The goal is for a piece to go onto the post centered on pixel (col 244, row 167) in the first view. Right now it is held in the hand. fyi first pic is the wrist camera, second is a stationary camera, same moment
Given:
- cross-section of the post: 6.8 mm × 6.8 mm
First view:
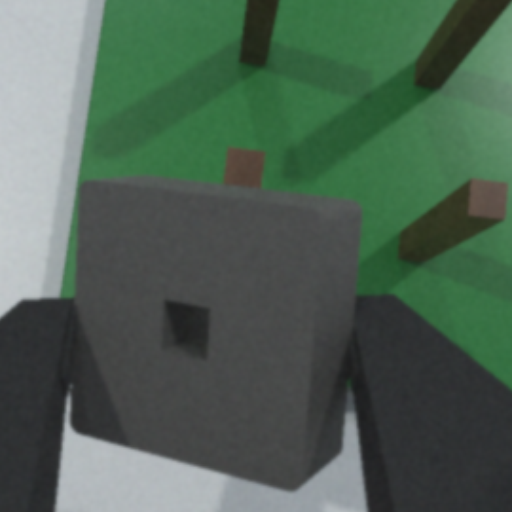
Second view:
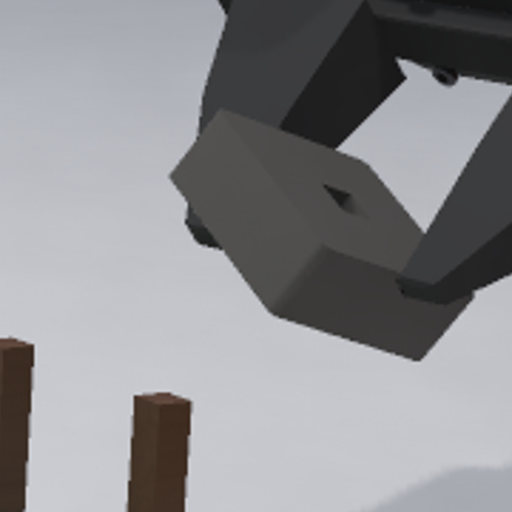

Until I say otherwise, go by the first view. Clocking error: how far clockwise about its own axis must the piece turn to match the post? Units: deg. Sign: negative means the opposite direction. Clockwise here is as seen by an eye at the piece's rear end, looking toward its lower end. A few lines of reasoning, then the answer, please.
Across its lower end, its midline runs from x=227, y=431 to x=244, y=186
Matched to the post, that would run from x=229, y=431 to x=242, y=186
So it's rolled about 1° clockwise
Answer: -1
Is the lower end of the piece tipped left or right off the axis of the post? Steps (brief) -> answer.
Lower end at x=235, y=311
10 mm back along its center line: x=203, y=323
If it were straight, that would be at x=238, y=305
The difference has a component of 35.2 px left
At about 7.02 px/mm, that's 35.2 / 7.02 = 5.0 mm
Its rear end leans asin(5.0 / 10) = 30° that way, so its lower end points right
Answer: Right
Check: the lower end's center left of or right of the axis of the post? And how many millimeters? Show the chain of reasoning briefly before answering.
Lower end at x=235, y=311, post at x=244, y=167
Gap along the axis ≈ 20.0 mm
Pushed straight on, it lands at x=231, y=319
Its miss has a component of 12.4 px left
Scale that way ≈ 5.69 px/mm
Offset = 12.4 / 5.69 = 2.2 mm
Answer: Left, 2.2 mm
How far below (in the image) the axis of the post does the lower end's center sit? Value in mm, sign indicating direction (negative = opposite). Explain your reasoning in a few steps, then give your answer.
Lower end at x=235, y=311, post at x=244, y=167
Gap along the axis ≈ 20.0 mm
Pushed straight on, it lands at x=231, y=319
Its miss has a component of 152.2 px down in the image
Scale that way ≈ 5.63 px/mm
Offset = 152.2 / 5.63 = 27.0 mm
Answer: +27.0
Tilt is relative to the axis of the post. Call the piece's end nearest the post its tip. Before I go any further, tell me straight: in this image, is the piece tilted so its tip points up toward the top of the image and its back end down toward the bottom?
Yes
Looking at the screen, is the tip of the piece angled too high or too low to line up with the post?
Too high
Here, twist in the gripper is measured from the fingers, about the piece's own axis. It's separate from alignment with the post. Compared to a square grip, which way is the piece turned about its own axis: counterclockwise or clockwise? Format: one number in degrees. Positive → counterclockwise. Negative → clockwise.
-5
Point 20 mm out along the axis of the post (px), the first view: x=250, y=139
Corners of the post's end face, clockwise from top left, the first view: x=227, y=146, x=265, y=151, x=261, y=188, x=223, y=183
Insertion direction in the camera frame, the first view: [-0.06, 0.16, 0.99]
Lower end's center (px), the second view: x=293, y=268
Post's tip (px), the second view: x=163, y=398
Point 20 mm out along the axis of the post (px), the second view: x=171, y=280
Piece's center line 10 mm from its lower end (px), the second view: x=329, y=224
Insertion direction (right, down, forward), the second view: [-0.04, 0.98, 0.18]
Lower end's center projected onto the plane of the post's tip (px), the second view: x=285, y=383
